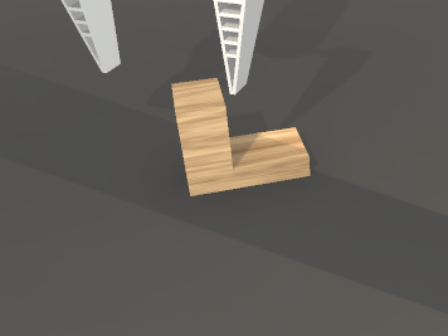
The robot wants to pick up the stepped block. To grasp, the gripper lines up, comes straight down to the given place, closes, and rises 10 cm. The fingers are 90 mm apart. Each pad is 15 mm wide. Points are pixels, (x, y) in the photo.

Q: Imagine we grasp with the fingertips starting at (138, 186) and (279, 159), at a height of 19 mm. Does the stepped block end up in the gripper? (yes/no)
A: yes
